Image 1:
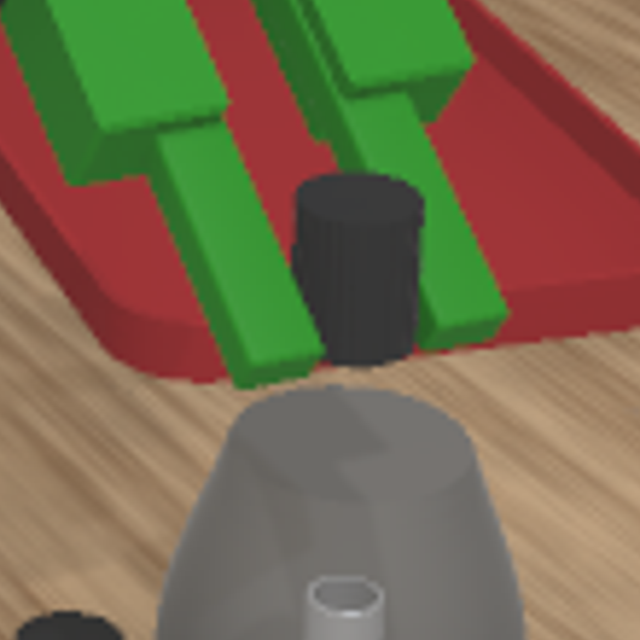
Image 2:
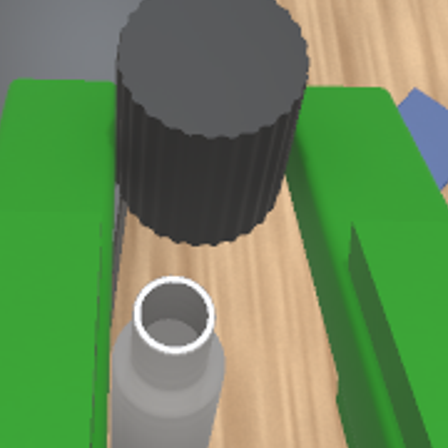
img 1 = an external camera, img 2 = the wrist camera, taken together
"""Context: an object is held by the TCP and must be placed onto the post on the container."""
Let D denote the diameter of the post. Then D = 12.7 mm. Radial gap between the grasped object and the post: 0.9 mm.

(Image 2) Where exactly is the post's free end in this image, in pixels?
[174, 314]

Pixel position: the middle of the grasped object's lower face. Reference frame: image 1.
[352, 339]

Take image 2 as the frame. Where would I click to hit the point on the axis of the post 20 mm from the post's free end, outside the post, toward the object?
[181, 258]

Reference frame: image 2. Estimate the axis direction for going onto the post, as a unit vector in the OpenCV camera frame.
[0.00, 0.59, 0.80]

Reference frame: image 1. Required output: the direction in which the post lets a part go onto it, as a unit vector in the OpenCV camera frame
[0.01, 0.94, 0.35]

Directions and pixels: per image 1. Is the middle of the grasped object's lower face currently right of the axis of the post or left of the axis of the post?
left

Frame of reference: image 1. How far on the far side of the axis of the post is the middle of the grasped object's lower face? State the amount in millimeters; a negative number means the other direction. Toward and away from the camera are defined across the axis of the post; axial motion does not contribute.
0.2

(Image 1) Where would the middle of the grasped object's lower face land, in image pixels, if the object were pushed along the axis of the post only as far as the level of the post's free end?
[339, 593]

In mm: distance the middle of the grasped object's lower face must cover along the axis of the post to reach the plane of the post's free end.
46.6 mm

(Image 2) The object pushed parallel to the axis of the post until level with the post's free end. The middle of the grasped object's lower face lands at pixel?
[179, 318]

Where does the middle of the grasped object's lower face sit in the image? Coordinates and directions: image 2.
[198, 169]

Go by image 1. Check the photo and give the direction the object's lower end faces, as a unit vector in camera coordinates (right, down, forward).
[0.01, 0.94, 0.35]

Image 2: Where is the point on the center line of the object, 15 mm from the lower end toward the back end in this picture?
[206, 104]

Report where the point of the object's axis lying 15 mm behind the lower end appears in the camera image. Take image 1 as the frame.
[356, 254]

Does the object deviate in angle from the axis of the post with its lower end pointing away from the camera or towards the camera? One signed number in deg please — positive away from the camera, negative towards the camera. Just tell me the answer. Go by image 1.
0

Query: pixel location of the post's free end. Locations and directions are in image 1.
[345, 594]

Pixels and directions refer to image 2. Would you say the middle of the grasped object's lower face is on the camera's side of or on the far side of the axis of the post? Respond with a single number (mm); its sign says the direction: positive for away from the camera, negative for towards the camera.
-0.5

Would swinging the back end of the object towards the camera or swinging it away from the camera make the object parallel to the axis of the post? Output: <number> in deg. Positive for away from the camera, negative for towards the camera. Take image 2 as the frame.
0
